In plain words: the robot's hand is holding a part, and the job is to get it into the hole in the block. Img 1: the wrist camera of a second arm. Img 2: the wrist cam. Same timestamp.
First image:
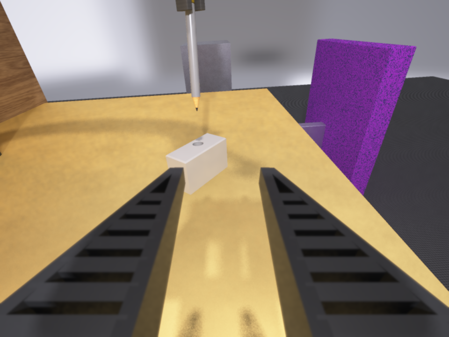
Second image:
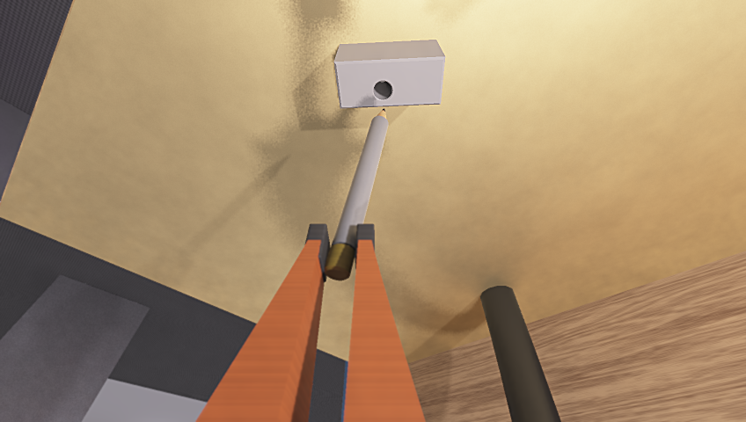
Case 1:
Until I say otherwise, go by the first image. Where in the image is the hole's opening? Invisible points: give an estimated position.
[197, 143]

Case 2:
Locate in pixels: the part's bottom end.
[197, 111]

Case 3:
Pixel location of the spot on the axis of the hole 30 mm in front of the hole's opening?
[195, 121]

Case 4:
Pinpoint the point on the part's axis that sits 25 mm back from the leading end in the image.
[195, 88]

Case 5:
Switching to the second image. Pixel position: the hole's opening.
[382, 90]

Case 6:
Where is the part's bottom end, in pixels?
[384, 109]

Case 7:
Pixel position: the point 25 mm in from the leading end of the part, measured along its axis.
[377, 132]

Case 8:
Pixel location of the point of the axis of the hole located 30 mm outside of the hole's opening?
[383, 108]

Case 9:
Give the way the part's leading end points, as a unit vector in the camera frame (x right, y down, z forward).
[0.17, -0.75, 0.64]

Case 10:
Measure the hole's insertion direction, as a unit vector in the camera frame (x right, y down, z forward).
[0.00, -0.68, 0.73]

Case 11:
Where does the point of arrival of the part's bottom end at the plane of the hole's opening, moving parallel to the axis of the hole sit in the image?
[383, 83]

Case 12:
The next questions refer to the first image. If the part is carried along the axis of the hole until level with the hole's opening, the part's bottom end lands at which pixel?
[200, 144]

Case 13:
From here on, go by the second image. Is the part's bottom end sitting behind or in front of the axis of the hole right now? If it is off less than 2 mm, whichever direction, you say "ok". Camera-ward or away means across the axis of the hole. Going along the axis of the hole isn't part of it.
In front

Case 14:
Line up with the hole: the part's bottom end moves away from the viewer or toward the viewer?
Away

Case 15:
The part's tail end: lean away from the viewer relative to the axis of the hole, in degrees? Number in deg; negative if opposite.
6

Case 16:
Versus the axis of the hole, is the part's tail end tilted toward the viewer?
No

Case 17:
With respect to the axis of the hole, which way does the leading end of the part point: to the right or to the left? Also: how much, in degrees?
Right, 10°
